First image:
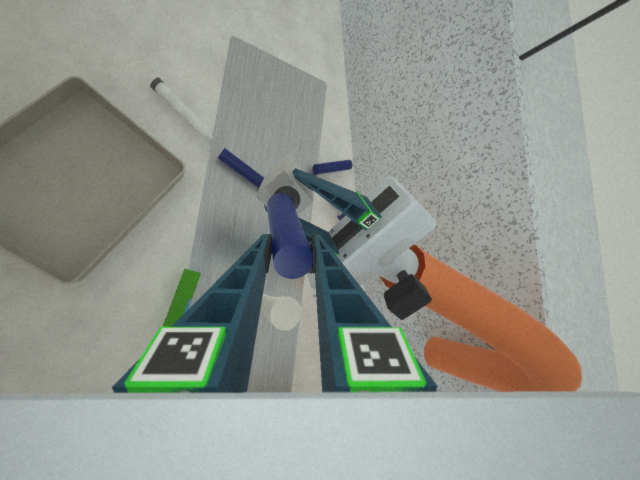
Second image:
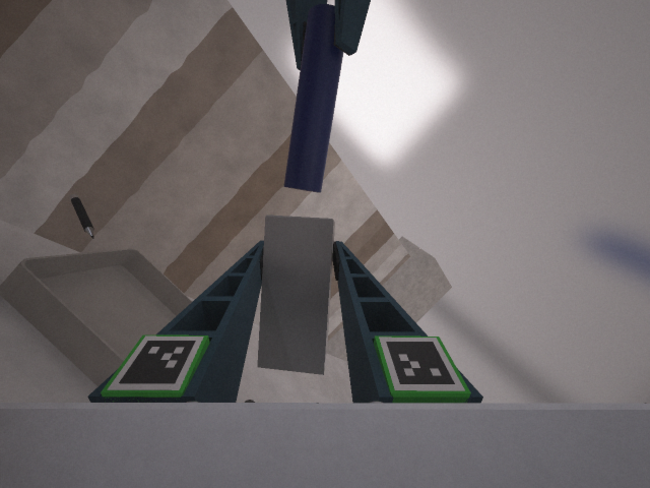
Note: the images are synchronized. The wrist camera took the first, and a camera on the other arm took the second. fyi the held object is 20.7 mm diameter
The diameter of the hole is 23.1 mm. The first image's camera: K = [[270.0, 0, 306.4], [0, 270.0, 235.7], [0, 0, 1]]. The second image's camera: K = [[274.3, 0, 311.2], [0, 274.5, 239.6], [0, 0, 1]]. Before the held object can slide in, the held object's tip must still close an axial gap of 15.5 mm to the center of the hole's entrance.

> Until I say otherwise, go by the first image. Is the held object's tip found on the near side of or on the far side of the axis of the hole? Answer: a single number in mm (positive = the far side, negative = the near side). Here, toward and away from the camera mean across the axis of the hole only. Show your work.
The first image: tip at (280, 205), hole at (286, 199)
The second image: tip at (302, 189), hole at (306, 218)
Let g be the gap along the axis, d the offset away from the first image's camera, and s the offset to the right in the first image
s ≈ -4.3 mm
In the first image it looks 5.7 mm out along the axis: 0.32 g + 0.95 d + 0.03 s = 5.7
In the second image it looks 15.4 mm out along the axis: 1.0 g + 0.02 d + 0.03 s = 15.4
Solving: g = 15.5 mm, d = 0.9 mm
=> 0.9
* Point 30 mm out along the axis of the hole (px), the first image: (284, 212)
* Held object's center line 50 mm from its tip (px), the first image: (286, 232)
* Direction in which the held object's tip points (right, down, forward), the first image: [-0.17, -0.44, 0.88]
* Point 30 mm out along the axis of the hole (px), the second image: (309, 162)
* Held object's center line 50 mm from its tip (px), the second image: (317, 93)
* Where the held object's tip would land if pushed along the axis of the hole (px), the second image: (300, 218)
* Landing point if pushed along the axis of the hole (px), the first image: (281, 199)
